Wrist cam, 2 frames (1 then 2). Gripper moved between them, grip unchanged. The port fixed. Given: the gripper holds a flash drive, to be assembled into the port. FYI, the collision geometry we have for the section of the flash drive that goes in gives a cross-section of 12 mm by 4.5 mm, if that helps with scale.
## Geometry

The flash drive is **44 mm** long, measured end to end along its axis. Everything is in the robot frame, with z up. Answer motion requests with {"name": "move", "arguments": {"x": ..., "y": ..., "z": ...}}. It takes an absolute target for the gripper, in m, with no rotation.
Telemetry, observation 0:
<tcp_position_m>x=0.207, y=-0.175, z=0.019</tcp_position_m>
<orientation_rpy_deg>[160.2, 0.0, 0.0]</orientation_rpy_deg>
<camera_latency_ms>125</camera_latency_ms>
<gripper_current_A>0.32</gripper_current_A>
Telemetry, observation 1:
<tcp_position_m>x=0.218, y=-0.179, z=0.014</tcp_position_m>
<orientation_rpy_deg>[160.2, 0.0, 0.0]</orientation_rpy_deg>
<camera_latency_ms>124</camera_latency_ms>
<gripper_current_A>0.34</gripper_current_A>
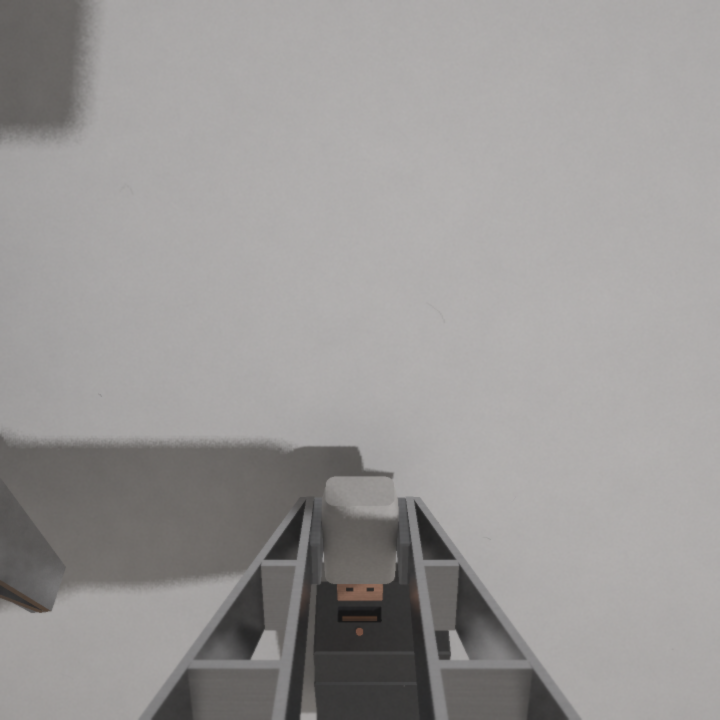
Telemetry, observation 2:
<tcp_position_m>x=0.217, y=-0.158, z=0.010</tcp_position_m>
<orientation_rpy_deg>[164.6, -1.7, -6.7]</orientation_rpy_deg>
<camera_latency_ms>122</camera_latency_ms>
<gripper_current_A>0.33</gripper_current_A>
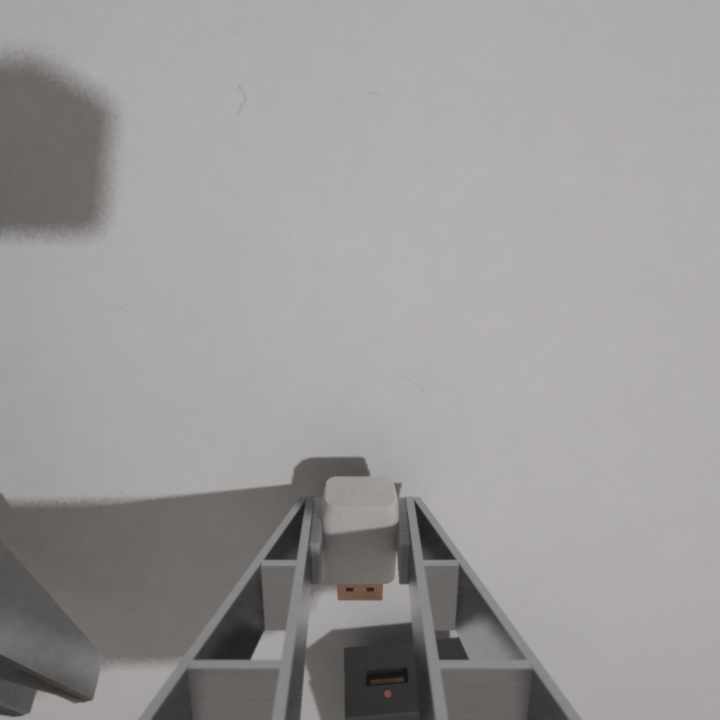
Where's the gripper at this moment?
x=0.217, y=-0.158, z=0.010
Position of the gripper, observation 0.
x=0.207, y=-0.175, z=0.019
